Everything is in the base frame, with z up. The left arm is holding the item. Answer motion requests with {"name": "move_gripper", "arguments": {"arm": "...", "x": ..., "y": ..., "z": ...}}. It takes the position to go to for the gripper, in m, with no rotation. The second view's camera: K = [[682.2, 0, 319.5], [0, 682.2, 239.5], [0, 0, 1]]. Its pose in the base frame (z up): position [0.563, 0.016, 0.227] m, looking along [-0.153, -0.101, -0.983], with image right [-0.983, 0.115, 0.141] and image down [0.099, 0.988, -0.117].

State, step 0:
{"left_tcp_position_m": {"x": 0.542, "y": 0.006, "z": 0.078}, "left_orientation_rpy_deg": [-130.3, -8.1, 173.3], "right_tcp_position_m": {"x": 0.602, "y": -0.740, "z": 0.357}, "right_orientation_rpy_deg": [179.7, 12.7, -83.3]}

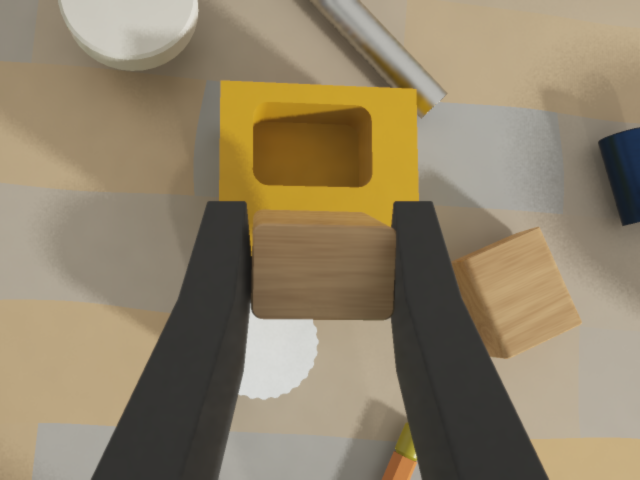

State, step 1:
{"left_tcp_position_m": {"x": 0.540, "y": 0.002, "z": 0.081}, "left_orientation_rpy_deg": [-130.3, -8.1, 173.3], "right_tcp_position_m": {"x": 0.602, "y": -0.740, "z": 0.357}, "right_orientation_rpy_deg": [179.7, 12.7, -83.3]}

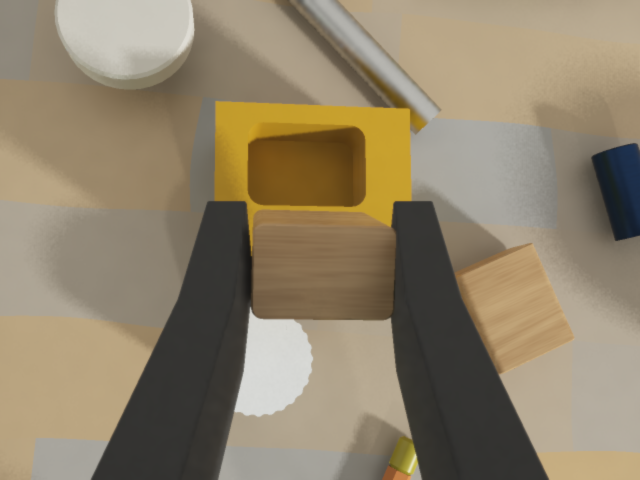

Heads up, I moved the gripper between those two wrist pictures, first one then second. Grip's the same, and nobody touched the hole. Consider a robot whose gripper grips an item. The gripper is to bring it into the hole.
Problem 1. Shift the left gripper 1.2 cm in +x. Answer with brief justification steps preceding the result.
Now at {"x": 0.540, "y": 0.002, "z": 0.081}
Move by {"x": 0.012, "y": 0.000, "z": 0.000}
x: 0.540 + 0.012 = 0.552
y: 0.002 + 0.000 = 0.002
z: 0.081 + 0.000 = 0.081
Answer: {"name": "move_gripper", "arguments": {"arm": "left", "x": 0.552, "y": 0.002, "z": 0.081}}

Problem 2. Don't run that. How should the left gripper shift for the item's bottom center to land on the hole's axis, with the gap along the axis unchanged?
{"name": "move_gripper", "arguments": {"arm": "left", "x": 0.536, "y": -0.023, "z": 0.081}}

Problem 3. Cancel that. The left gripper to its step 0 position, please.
{"name": "move_gripper", "arguments": {"arm": "left", "x": 0.542, "y": 0.006, "z": 0.078}}
